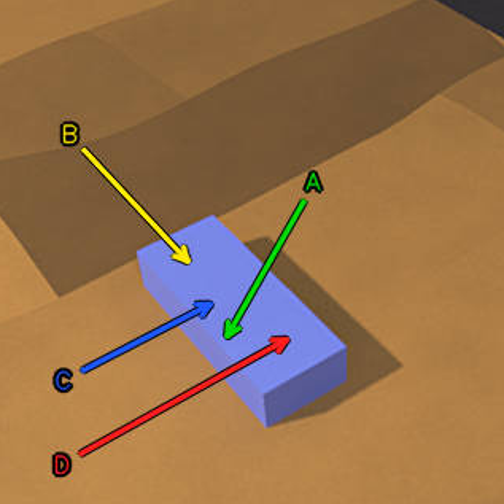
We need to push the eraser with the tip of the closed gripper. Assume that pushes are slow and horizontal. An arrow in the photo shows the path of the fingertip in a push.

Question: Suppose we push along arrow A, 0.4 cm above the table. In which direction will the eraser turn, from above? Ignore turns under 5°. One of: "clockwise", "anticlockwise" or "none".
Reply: anticlockwise
